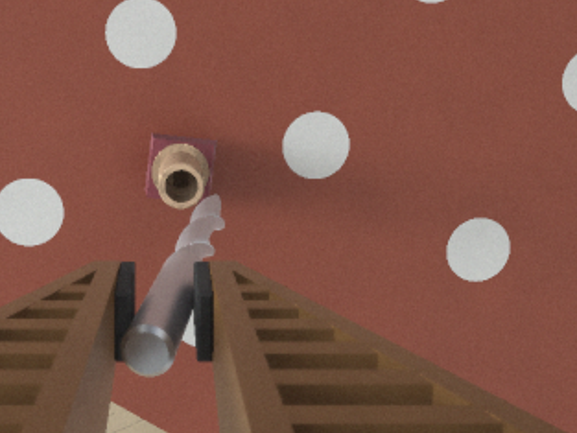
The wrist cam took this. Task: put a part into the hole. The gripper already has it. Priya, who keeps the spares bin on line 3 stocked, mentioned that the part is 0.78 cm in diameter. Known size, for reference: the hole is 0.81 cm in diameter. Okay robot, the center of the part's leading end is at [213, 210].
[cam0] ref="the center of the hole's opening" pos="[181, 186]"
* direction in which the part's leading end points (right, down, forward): [0.17, -0.19, 0.97]
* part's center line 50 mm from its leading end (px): [179, 283]
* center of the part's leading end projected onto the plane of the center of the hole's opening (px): [211, 204]
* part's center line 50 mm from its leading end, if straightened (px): [228, 271]
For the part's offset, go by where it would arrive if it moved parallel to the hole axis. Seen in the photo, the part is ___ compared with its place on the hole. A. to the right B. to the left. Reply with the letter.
A
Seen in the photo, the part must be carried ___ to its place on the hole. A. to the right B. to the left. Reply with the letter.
B
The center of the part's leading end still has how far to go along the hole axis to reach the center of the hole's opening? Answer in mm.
Hard to tell when looking along the axis: about 0 to 16 mm. A look from the side would help.
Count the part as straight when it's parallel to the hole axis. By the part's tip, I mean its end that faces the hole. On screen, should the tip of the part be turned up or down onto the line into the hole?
down
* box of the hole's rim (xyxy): [164, 169, 198, 202]
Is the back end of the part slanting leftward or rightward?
It slants leftward.
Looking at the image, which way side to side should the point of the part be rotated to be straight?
Left
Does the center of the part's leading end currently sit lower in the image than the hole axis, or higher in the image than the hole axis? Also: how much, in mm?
lower, 4.4 mm
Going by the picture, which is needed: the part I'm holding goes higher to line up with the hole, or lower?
higher
